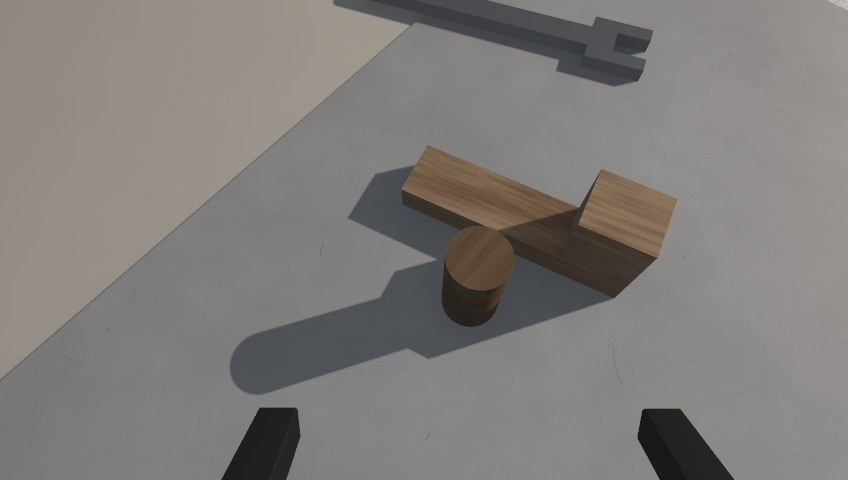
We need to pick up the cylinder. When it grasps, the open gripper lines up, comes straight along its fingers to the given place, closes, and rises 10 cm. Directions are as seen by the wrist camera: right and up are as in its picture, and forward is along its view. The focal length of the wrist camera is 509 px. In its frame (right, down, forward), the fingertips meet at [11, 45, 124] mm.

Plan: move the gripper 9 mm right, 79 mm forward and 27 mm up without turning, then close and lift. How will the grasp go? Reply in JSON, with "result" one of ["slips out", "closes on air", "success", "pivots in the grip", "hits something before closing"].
{"result": "success"}

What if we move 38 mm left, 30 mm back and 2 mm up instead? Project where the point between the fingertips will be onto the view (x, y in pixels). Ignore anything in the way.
[276, 471]

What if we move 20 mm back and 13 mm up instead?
[477, 393]
